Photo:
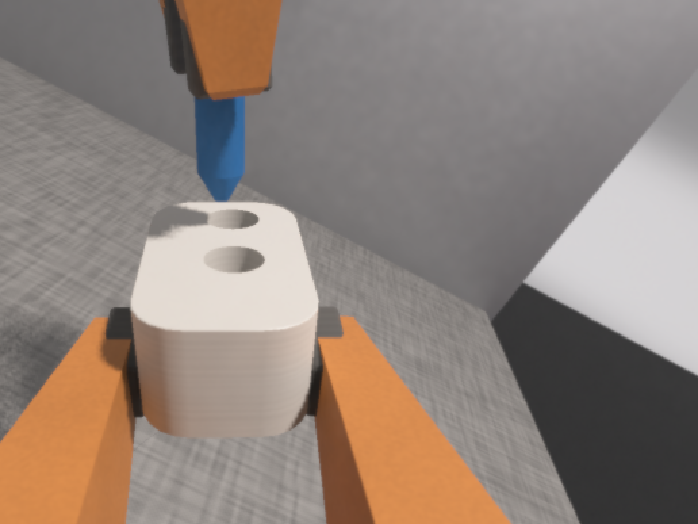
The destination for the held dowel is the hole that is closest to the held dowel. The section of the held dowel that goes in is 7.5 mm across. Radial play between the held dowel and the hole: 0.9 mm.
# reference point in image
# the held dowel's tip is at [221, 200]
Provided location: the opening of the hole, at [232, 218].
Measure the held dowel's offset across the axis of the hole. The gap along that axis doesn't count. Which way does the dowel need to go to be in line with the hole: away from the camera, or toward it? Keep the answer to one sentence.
It needs to go away from the camera.
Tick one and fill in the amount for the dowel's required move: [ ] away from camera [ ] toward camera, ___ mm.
Away from camera, 3.3 mm
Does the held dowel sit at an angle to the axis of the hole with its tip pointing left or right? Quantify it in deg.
0°
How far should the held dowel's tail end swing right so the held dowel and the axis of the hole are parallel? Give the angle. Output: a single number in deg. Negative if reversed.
0
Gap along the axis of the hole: 4.3 mm
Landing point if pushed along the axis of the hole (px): [221, 226]
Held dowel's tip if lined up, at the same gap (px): [232, 193]
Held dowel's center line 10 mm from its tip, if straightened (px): [220, 135]
